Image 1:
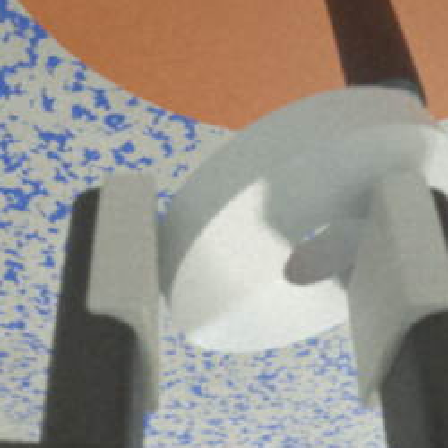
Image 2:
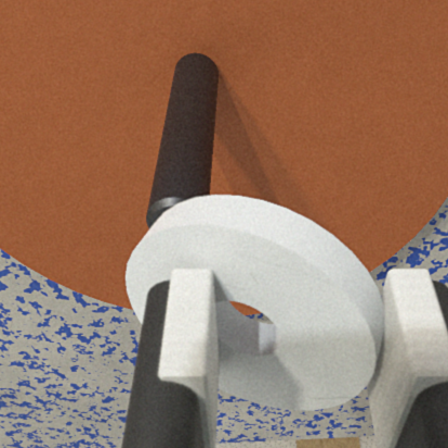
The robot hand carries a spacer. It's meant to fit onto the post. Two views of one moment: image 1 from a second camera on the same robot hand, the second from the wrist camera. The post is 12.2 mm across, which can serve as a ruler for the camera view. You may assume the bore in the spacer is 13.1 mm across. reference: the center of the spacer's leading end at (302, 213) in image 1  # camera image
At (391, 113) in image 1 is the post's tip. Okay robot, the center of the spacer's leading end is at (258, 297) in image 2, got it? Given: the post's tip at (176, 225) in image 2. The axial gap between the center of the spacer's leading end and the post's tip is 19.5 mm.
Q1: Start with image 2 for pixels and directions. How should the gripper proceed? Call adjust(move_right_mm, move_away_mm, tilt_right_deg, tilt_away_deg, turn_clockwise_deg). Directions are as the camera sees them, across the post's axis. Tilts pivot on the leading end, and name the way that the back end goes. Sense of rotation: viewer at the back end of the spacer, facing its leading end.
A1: adjust(-15.8, 2.3, 22, -2, 0)
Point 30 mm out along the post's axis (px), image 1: (433, 270)
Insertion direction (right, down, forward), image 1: [0.00, -0.72, 0.69]
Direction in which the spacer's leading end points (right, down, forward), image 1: [-0.37, -0.67, 0.64]
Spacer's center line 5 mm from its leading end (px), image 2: (248, 319)
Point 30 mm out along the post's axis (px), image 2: (159, 351)
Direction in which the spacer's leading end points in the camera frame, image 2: [0.37, -0.67, 0.65]
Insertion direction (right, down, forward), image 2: [0.00, -0.72, 0.69]
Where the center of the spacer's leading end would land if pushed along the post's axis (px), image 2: (257, 221)
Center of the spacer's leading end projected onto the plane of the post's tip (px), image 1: (290, 116)
